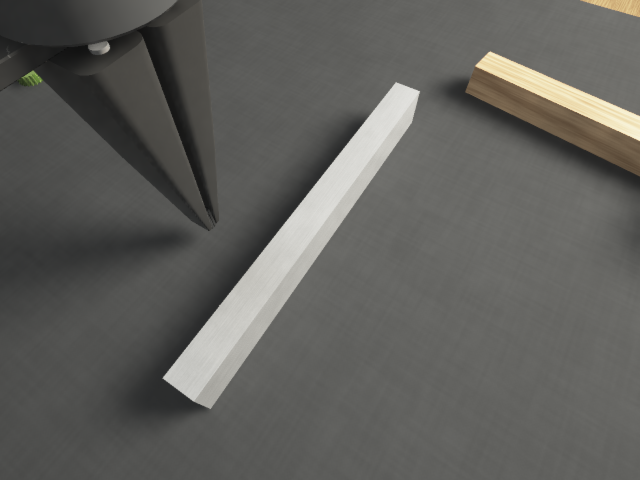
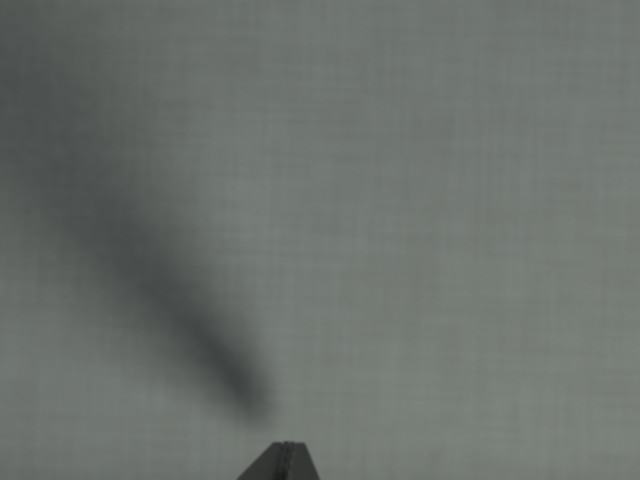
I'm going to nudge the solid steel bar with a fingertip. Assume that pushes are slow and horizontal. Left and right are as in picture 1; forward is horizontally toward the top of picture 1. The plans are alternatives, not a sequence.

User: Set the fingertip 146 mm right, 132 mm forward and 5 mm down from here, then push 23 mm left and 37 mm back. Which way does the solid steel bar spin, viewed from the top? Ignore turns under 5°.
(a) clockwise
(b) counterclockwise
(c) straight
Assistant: c

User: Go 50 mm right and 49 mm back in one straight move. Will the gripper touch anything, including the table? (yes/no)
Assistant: yes

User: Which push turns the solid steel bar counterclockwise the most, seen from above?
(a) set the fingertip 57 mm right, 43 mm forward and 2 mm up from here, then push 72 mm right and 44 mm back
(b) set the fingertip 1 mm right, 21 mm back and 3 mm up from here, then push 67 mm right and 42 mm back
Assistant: (b)

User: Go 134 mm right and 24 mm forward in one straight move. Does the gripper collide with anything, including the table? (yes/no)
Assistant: yes
